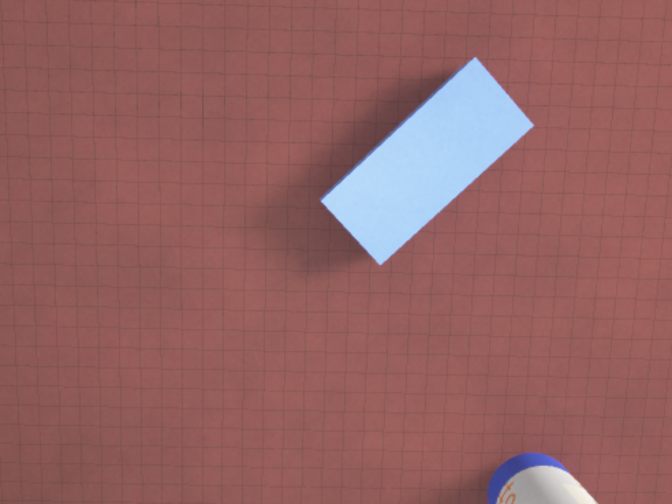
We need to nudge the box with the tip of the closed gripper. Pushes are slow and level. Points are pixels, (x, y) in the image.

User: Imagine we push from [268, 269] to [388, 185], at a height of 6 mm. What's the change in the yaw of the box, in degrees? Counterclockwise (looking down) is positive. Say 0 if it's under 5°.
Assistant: 0
